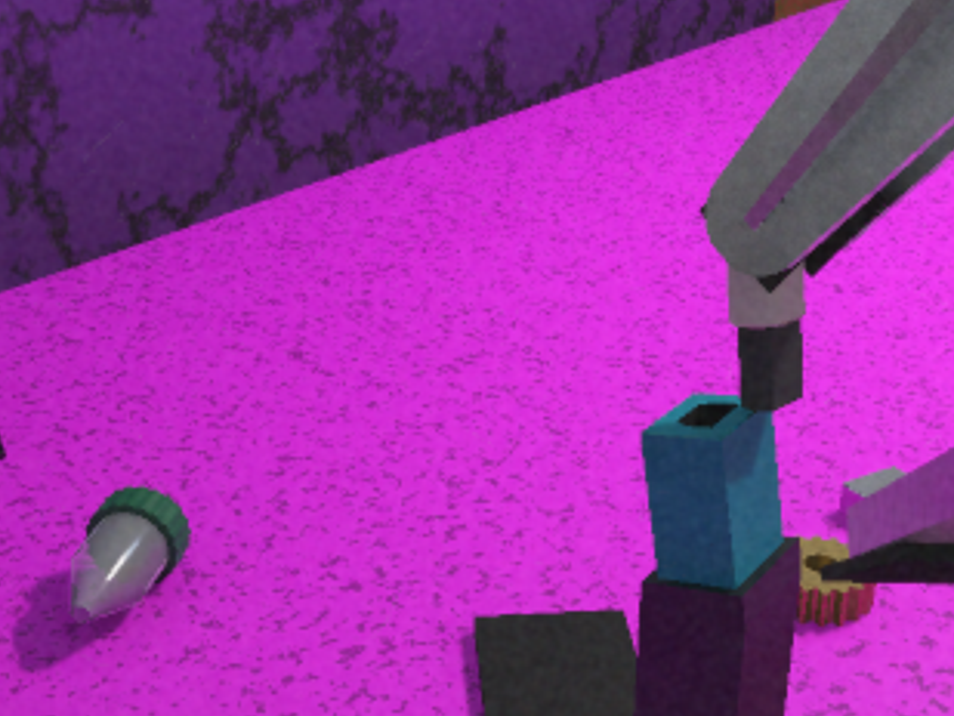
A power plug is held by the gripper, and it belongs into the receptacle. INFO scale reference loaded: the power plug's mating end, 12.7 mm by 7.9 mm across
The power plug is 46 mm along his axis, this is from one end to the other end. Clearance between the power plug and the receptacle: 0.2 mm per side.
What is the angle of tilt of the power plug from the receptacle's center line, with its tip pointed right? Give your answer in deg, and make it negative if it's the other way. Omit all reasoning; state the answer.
-3.0
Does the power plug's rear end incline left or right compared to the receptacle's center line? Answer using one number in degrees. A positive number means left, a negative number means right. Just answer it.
-3.0
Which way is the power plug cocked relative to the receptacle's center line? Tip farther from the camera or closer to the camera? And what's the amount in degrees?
6.6° closer
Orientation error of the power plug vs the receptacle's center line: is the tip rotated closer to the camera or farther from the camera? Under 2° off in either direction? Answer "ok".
Closer
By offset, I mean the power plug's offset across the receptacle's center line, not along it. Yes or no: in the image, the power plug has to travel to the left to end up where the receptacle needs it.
Yes
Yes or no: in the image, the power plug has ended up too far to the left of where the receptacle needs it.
No
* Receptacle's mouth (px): x=706, y=414
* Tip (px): x=769, y=403
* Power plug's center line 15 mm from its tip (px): x=767, y=325
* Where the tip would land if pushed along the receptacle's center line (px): x=770, y=408
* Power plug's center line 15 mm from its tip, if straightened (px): x=763, y=328
